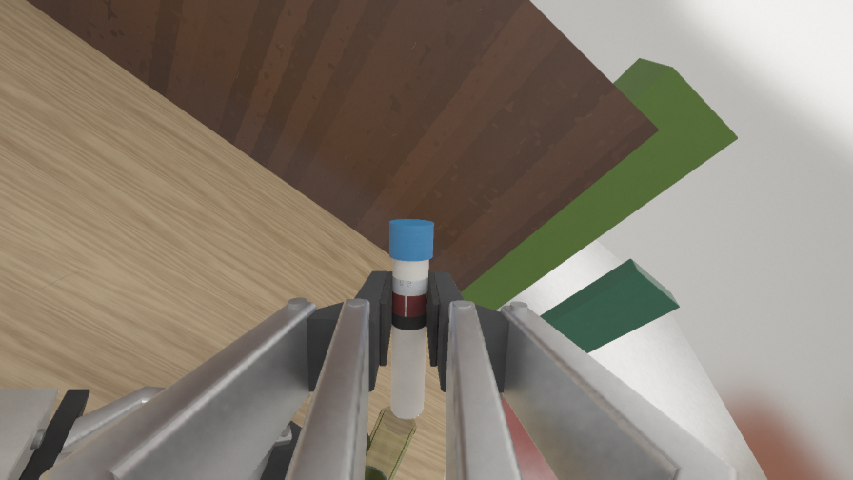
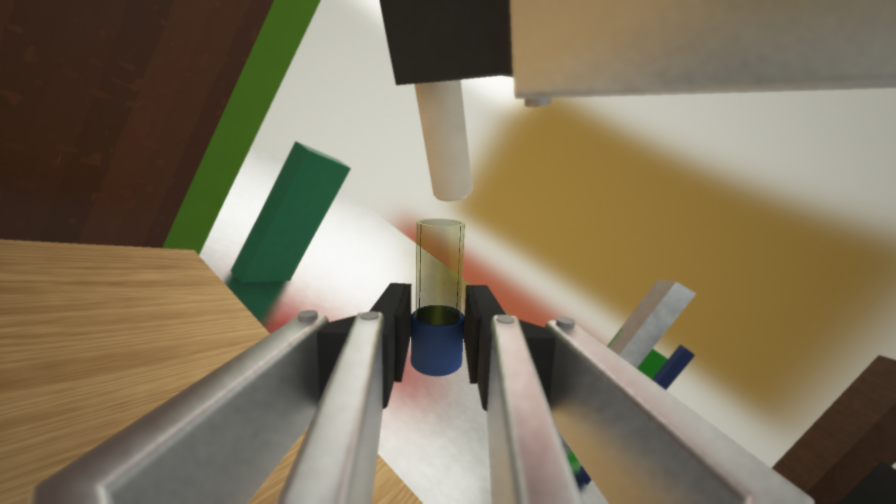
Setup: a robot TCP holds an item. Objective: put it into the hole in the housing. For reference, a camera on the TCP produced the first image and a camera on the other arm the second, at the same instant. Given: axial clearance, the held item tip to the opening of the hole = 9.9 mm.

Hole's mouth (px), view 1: [397, 421]
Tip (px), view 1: [407, 408]
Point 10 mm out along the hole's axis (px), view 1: [406, 401]
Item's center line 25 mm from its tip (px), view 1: [408, 351]
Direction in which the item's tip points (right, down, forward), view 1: [-0.03, 0.98, 0.20]
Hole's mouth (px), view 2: [440, 222]
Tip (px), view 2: [453, 193]
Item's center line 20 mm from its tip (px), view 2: [444, 131]
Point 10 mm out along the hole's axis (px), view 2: [441, 192]
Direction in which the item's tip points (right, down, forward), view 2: [0.14, 0.84, 0.52]
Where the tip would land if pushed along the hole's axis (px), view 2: [452, 223]
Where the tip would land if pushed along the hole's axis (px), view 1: [398, 428]

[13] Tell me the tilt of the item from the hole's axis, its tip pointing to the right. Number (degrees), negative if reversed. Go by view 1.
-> 19.6

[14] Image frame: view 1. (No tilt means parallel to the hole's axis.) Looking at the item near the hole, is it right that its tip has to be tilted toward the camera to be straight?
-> Yes

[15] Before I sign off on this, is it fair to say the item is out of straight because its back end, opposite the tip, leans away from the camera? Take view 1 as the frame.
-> No

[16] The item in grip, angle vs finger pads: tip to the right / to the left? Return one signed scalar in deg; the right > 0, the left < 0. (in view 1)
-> 0.0

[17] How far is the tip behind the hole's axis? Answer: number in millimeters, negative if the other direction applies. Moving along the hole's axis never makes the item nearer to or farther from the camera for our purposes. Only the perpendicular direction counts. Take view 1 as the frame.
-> -3.9
